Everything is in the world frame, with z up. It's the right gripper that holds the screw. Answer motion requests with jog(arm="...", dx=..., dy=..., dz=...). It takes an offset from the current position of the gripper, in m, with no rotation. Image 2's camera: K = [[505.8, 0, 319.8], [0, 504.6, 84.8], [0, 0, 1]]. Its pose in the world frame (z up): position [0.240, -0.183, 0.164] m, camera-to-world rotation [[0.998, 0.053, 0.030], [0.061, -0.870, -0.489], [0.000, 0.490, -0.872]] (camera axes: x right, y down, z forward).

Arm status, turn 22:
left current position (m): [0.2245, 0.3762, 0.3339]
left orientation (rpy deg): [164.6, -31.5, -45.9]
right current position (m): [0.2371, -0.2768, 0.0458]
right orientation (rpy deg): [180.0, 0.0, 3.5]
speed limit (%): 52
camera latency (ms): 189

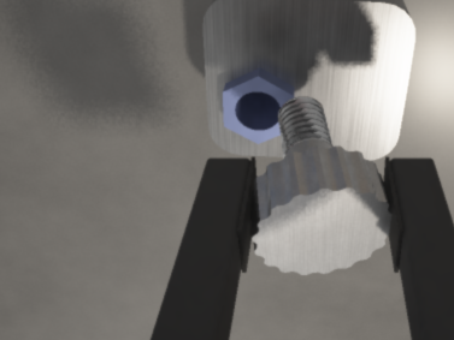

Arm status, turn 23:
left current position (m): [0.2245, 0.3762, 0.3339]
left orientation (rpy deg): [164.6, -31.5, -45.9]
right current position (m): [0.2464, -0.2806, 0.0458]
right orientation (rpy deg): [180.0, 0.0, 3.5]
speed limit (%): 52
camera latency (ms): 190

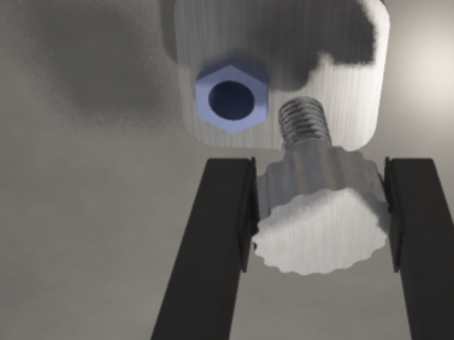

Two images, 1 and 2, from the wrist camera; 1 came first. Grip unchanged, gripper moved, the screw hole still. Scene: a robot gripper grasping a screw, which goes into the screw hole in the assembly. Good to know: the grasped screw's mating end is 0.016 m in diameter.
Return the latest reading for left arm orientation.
[164.6, -31.5, -45.9]
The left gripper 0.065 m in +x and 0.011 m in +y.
jog(arm="left", dx=0.0650, dy=0.0110, dz=0.0000)
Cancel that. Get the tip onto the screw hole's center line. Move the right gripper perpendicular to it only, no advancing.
jog(arm="right", dx=-0.0246, dy=-0.0016, dz=0.0000)
